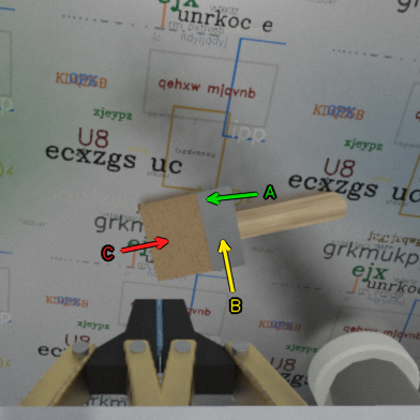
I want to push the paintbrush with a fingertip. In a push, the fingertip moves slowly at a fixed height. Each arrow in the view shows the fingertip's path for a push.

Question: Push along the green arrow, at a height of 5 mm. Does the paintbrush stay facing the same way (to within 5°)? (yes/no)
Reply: no
